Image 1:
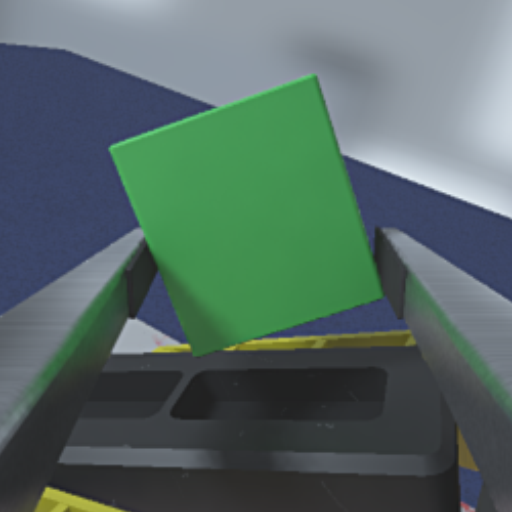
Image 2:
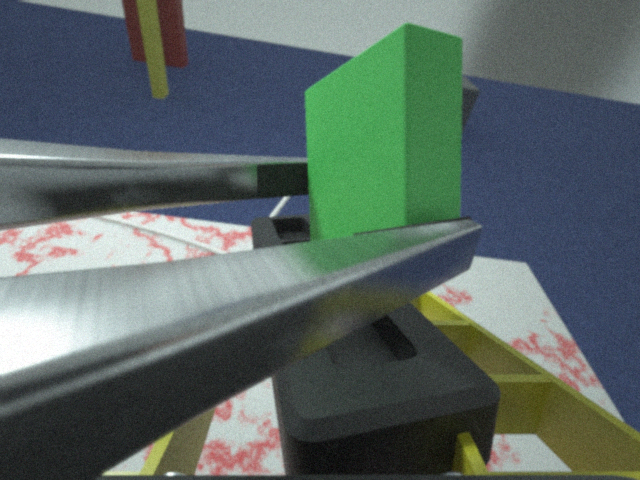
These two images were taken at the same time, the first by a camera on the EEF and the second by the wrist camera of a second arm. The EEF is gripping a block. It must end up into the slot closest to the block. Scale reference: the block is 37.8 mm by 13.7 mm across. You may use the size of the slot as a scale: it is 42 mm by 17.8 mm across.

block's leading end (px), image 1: (287, 316)
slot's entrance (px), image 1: (278, 392)
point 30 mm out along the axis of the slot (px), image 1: (251, 251)
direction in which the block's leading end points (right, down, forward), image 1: [0.33, 0.91, 0.24]
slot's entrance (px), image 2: (347, 311)
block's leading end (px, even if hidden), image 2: (372, 260)
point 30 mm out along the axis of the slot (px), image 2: (348, 191)
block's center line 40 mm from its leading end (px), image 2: (369, 78)
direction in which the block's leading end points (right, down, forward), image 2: [0.03, 0.99, 0.12]
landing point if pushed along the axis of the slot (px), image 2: (371, 315)
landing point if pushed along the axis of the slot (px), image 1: (299, 378)
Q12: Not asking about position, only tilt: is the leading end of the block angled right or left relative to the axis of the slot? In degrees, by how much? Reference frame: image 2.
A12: right, 2°
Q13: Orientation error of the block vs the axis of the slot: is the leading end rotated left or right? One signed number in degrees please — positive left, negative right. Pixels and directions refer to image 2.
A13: -2
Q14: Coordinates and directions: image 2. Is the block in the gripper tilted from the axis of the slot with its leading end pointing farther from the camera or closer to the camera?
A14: closer
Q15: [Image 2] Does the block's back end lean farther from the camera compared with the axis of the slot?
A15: yes
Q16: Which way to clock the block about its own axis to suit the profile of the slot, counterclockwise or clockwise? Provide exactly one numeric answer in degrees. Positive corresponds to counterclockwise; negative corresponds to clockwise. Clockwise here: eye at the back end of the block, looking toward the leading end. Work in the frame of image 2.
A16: -15
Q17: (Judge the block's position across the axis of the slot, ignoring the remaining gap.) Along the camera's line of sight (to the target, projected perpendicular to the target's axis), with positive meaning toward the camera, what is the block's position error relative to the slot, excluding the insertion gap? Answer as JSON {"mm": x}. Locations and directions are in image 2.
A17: {"mm": 1.3}
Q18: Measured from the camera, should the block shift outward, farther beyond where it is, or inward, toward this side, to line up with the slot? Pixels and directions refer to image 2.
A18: Outward
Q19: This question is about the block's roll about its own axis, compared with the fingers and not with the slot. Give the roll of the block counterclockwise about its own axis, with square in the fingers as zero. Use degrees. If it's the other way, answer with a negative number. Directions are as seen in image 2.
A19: -1
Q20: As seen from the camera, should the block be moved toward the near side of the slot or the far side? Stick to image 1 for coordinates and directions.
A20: near
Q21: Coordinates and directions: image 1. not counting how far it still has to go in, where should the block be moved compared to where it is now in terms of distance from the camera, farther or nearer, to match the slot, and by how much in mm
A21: nearer, 3.7 mm
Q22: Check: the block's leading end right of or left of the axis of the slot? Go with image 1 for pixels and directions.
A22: right
